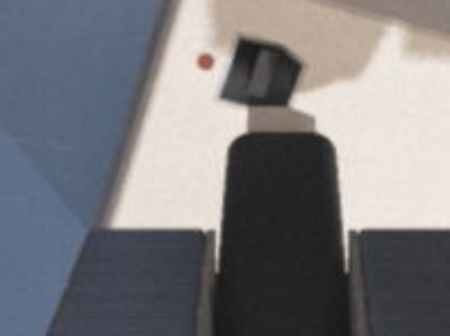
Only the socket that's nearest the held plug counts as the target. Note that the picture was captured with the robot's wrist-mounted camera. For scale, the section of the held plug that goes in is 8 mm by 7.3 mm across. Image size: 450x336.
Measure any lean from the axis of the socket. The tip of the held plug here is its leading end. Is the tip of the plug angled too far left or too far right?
Too far left
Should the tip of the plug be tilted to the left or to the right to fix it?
The tip should be tilted to the right.
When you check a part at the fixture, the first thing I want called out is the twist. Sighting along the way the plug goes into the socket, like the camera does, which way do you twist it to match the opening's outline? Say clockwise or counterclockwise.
clockwise
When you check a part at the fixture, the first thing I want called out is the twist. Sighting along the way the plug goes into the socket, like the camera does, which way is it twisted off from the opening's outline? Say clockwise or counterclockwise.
counterclockwise
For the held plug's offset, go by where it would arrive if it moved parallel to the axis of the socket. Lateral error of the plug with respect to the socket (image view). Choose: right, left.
Right
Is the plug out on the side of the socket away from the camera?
Yes
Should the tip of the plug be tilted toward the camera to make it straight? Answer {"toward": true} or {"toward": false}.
{"toward": true}
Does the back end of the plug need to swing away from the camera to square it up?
Yes
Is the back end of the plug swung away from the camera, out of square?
No
